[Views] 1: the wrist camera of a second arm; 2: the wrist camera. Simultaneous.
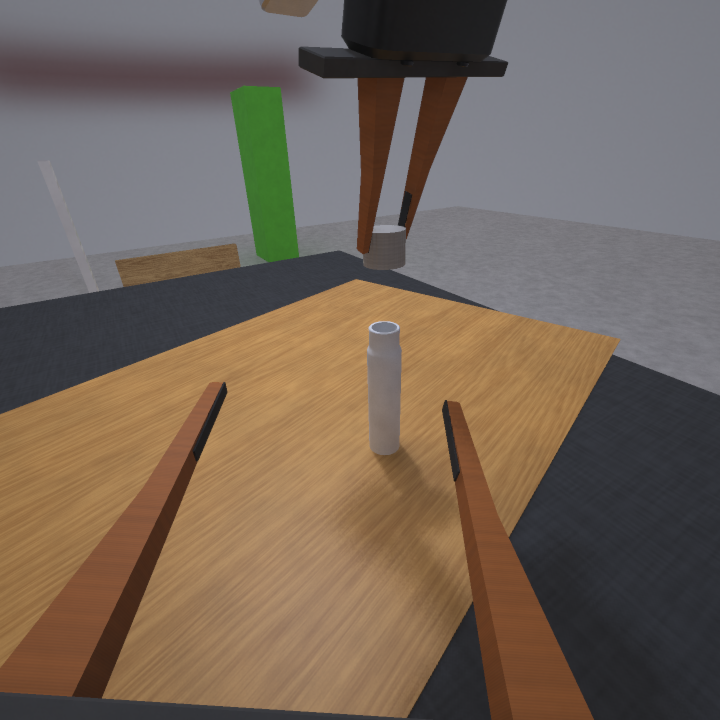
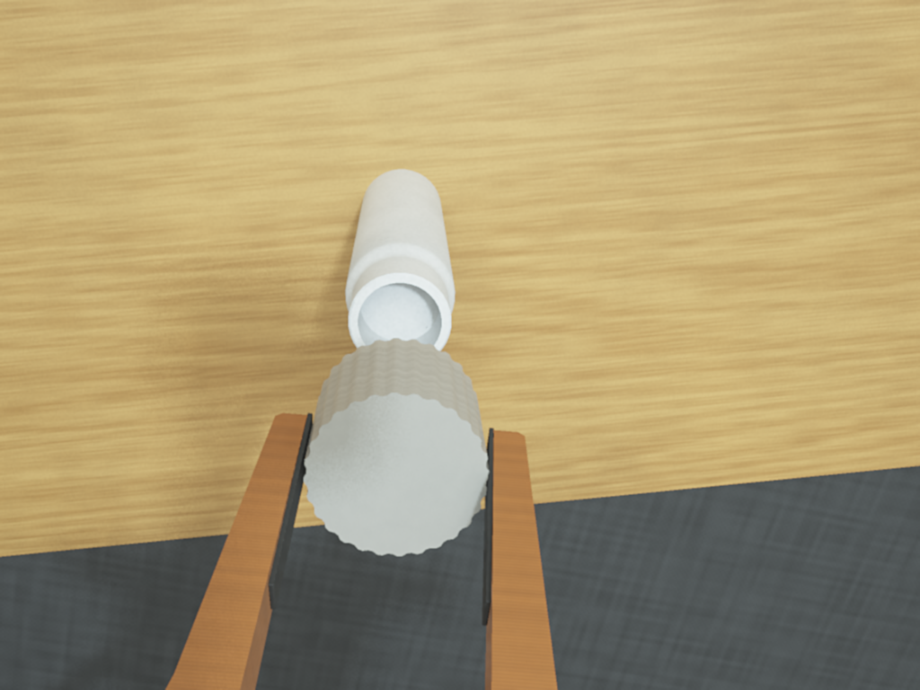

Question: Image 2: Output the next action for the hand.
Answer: It's lined up and straight, so guide it straight on.
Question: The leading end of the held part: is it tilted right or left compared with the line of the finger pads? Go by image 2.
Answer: left
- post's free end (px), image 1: [384, 327]
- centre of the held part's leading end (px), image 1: [384, 264]
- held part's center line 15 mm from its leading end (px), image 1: [384, 237]
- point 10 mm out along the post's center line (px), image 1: [384, 312]
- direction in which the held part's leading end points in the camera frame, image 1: [0.03, 0.87, 0.49]
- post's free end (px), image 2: [399, 322]
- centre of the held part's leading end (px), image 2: [398, 412]
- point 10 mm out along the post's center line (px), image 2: [399, 341]
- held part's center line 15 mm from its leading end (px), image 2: [397, 459]
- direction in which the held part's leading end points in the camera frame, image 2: [-0.05, -0.36, 0.93]
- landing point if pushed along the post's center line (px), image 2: [399, 323]
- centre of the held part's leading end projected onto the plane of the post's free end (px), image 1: [384, 327]
